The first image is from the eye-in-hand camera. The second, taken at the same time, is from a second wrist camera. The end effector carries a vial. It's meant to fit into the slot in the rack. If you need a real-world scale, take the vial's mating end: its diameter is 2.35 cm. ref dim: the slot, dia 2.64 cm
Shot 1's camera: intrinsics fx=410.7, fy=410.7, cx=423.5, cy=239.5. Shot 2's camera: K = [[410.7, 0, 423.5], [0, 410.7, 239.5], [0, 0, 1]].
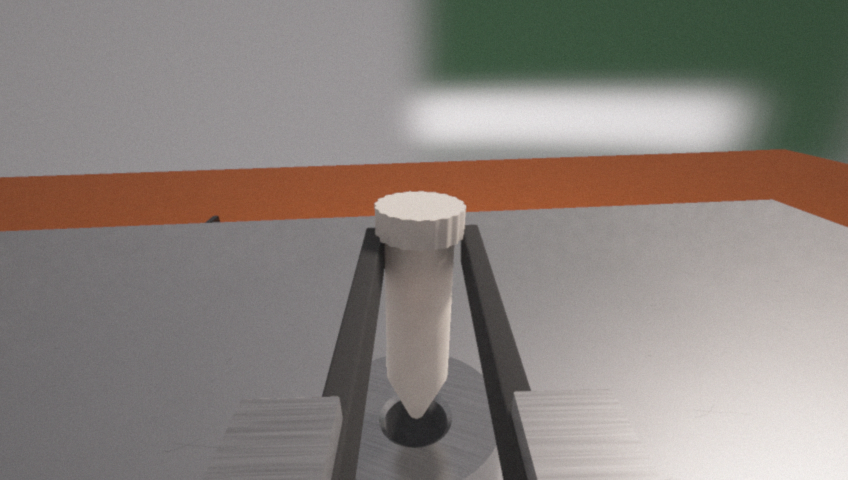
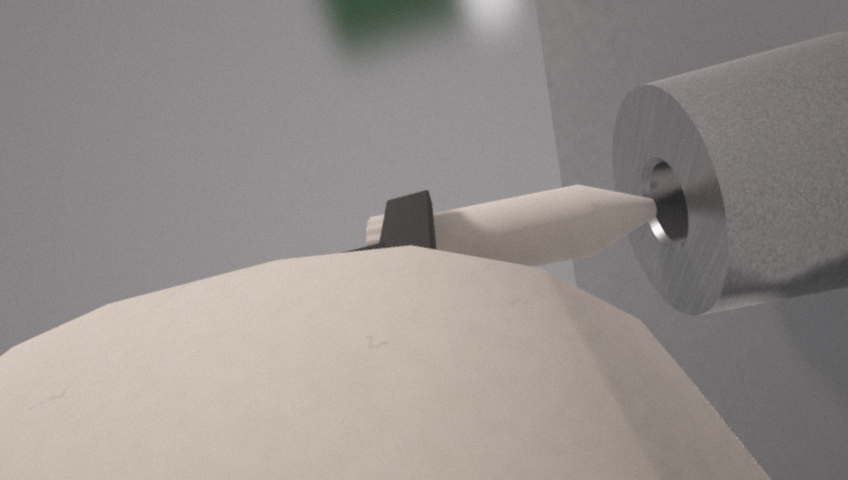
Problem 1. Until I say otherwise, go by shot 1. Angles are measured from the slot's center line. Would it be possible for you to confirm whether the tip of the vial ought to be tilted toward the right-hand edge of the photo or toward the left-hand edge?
It ought to be tilted toward the right-hand edge.
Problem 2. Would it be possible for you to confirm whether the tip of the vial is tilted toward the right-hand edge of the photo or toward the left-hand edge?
It is tilted toward the left-hand edge.
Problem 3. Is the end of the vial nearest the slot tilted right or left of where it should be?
left
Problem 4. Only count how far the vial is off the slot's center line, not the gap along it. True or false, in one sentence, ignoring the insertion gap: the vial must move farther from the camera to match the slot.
True, it must move farther from the camera.
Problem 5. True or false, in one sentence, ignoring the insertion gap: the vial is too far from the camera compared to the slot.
False, it is not too far from the camera.
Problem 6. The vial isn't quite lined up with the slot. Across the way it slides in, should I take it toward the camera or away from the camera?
away
